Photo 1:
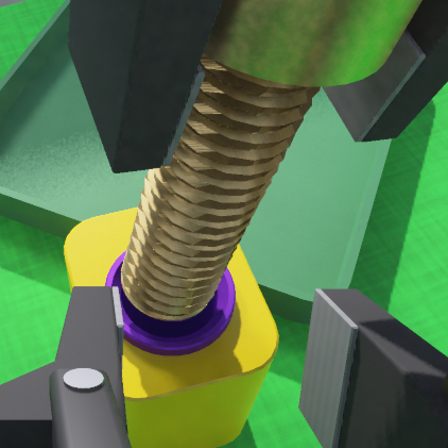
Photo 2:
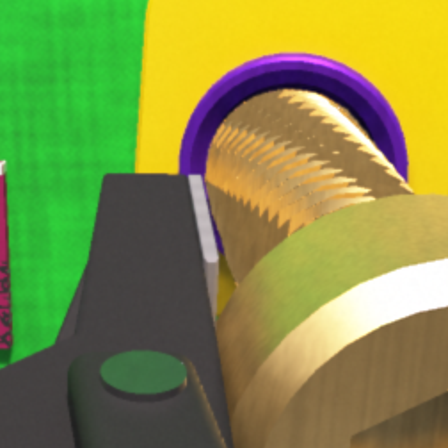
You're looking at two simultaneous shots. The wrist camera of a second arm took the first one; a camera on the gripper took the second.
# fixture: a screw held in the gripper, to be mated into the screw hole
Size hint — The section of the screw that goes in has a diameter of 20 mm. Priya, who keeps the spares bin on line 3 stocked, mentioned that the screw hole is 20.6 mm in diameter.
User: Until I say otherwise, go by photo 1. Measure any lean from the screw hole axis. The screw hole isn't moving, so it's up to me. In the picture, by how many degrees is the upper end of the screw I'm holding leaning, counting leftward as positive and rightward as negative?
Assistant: -10°
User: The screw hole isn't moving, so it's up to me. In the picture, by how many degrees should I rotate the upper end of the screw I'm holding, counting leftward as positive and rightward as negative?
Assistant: 10°
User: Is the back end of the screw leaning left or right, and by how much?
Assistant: Right, 10°
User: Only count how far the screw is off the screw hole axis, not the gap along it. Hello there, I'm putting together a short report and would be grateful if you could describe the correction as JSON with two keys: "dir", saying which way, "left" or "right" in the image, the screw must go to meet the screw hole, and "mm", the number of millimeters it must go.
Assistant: {"dir": "right", "mm": 0.9}
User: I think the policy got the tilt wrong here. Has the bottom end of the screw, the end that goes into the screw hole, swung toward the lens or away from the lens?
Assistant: toward
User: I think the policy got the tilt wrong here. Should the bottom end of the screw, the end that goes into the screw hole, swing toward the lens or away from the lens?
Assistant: away
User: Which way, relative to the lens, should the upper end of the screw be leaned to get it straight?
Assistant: Toward the lens
